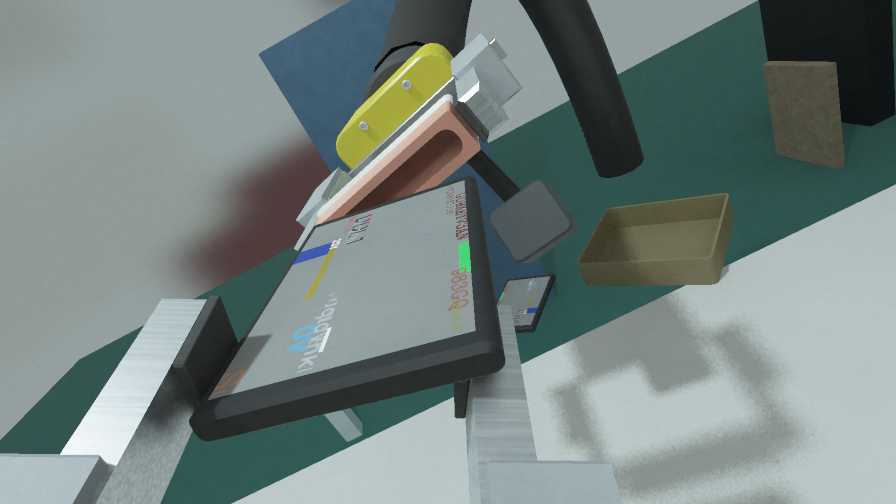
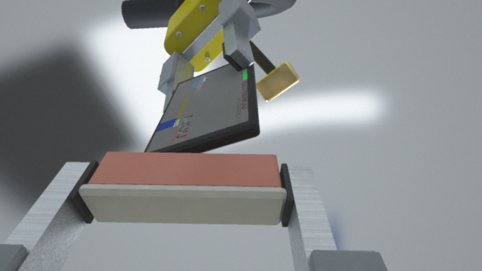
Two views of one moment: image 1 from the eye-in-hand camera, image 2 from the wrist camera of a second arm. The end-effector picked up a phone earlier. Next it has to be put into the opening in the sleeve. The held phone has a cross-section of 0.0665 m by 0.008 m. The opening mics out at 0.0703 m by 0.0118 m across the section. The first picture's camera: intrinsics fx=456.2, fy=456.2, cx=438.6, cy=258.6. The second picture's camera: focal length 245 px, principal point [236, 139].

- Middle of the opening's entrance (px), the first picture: [390, 194]
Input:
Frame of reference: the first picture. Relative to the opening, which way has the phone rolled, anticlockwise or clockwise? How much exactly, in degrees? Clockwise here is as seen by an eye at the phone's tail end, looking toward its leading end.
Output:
22° clockwise
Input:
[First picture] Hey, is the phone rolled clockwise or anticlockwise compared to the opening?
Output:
Clockwise
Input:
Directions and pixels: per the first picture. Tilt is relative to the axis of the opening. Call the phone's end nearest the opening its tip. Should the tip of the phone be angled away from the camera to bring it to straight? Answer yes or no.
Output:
no
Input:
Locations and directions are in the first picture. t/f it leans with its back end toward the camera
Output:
true
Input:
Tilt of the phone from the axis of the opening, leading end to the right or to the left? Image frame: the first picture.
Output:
Right
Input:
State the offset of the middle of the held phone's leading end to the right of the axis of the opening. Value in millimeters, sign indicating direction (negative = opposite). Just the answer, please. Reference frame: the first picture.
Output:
3
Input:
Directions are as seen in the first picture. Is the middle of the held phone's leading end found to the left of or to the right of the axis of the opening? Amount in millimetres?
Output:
3 mm right
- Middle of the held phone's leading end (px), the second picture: [196, 149]
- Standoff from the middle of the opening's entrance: 9 mm
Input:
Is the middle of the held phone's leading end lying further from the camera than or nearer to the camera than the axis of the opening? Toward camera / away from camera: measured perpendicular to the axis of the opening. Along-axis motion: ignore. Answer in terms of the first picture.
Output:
Further
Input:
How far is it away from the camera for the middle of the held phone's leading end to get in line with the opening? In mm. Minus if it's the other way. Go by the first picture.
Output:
-1
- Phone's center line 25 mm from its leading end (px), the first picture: [384, 238]
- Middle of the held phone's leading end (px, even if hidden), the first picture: [393, 209]
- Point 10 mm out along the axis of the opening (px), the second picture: [196, 153]
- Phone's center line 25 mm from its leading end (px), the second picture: [202, 122]
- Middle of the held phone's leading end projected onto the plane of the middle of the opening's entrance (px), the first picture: [395, 199]
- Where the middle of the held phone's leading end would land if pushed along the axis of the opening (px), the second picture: [193, 163]
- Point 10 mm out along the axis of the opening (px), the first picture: [387, 204]
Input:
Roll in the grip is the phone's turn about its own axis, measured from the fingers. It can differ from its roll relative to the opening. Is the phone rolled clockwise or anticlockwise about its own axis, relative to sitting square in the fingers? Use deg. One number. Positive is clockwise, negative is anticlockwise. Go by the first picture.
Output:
-21
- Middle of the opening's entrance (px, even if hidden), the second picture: [193, 167]
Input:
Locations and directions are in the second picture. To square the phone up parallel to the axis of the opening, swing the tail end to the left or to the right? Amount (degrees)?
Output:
1° left
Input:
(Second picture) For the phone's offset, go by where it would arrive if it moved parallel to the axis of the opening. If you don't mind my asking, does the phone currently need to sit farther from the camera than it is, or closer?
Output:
farther
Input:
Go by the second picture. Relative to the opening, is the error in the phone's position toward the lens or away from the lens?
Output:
Toward the lens
